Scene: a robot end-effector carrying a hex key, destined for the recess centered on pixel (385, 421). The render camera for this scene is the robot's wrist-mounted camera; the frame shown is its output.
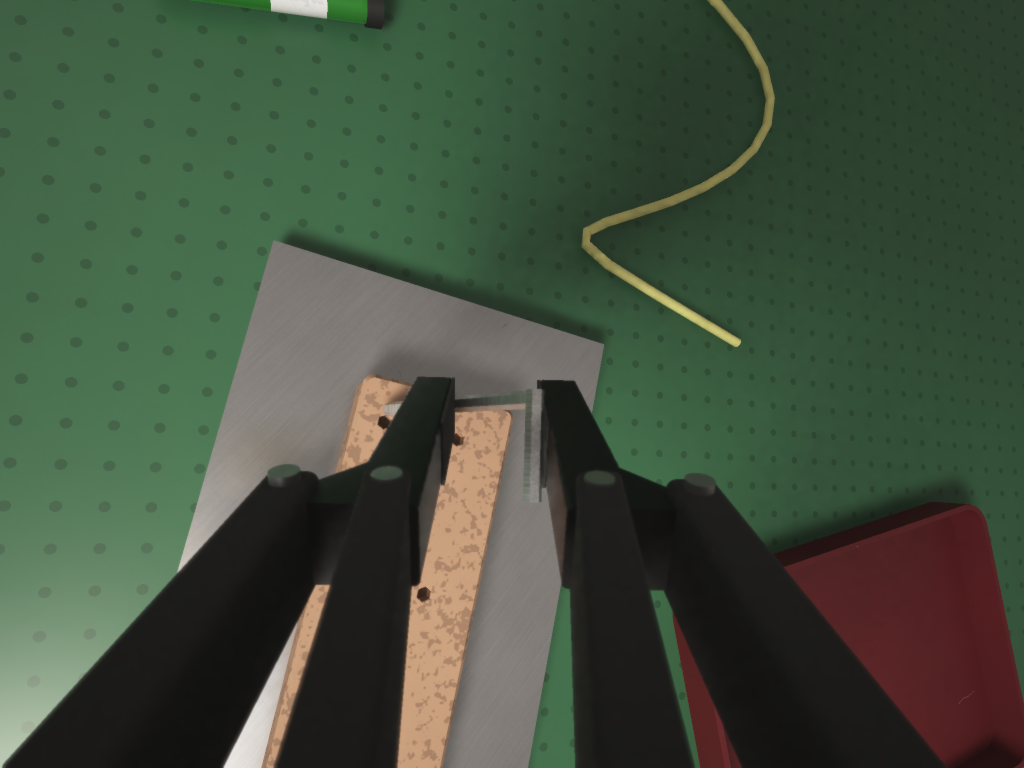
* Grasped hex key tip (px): (388, 409)
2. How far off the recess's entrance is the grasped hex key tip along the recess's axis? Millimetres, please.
Can't tell exactly when looking along the axis: roughly 0 to 13 mm. A side view would settle it.
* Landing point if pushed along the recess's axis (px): (387, 409)
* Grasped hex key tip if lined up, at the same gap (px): (386, 421)
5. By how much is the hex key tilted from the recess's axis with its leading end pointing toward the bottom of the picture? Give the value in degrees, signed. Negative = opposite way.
-1
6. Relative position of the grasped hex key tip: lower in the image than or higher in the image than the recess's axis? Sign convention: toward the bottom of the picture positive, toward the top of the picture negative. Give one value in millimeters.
-4
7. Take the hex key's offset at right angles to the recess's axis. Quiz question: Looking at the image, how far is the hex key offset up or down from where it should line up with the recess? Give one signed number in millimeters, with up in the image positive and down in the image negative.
+4 mm
